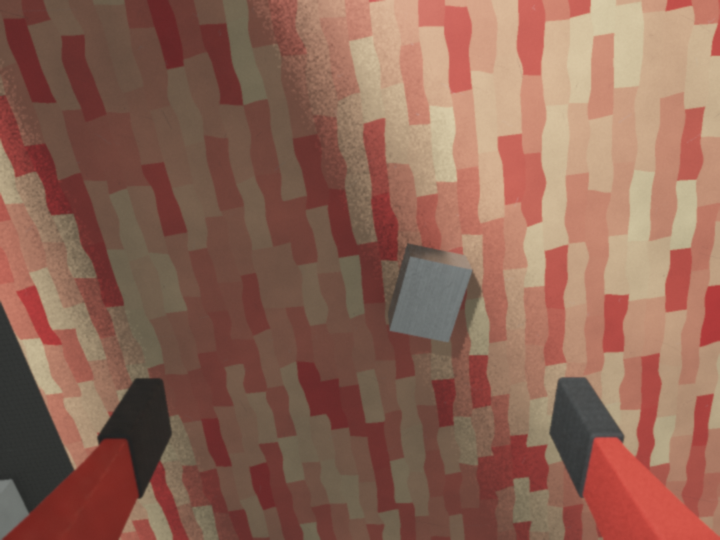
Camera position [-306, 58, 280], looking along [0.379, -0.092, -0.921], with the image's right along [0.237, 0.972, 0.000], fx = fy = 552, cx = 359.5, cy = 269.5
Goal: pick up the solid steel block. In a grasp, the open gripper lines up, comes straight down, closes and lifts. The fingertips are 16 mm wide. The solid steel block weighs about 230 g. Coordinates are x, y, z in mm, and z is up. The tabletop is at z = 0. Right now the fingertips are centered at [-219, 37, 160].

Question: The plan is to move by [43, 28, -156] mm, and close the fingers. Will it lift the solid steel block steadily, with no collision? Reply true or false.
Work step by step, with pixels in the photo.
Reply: Open fingertips: [335, 284] and [520, 284]
Their height above the table: 5 mm
Way in: clear.
The fingers overlap it by 16 mm from their tips.
Width at the pads: 37 mm
Once gripped, the pads press on it about 5° from head-on.
Weight: about 230 g
Center of mass: [427, 292], 2 mm horizontally from the middle of where it's gripped
The pads can hold that.
Answer: true

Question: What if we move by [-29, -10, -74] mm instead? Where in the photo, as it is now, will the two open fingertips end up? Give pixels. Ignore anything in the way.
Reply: [179, 225] and [454, 225]

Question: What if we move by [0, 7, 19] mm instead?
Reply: [170, 453] and [610, 452]

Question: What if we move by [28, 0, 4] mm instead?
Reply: [201, 498] and [568, 497]
